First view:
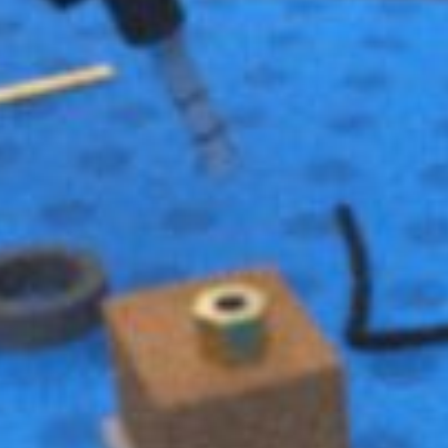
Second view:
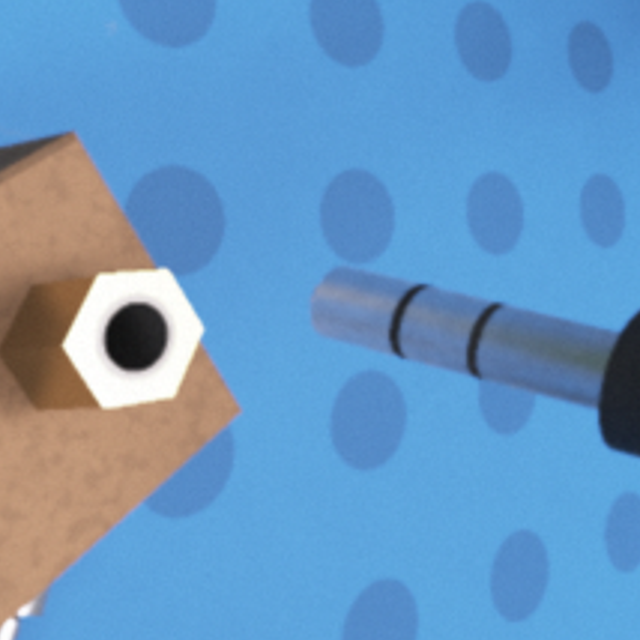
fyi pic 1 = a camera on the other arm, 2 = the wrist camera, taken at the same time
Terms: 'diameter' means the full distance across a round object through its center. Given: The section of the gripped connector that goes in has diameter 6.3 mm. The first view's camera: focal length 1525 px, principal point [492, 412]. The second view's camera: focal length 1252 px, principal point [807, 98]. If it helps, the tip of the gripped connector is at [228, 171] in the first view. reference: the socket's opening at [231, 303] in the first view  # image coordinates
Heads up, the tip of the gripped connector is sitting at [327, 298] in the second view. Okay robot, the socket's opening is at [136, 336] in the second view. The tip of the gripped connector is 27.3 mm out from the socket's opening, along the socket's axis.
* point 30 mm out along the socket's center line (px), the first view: [216, 158]
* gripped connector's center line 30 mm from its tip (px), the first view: [155, 28]
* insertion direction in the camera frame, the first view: [-0.01, 0.82, 0.57]
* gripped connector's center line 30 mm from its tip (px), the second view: [634, 377]
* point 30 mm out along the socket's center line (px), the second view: [356, 316]
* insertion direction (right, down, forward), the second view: [-0.88, 0.15, 0.46]
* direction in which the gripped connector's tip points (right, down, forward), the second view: [-0.94, -0.16, 0.32]
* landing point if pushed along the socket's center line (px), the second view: [129, 319]
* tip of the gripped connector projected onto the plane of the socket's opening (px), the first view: [240, 302]
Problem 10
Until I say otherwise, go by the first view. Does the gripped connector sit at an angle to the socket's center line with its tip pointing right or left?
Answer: right
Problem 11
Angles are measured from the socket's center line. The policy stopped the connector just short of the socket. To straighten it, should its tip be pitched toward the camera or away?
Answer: Its tip should be pitched toward the camera.
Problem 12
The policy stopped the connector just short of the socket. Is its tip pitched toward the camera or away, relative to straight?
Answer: Its tip is pitched away from the camera.
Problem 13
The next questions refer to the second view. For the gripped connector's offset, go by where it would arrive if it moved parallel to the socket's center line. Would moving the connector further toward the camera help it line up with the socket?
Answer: No
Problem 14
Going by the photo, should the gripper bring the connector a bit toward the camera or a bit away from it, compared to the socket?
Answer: A bit away from the camera, 0.7 mm.
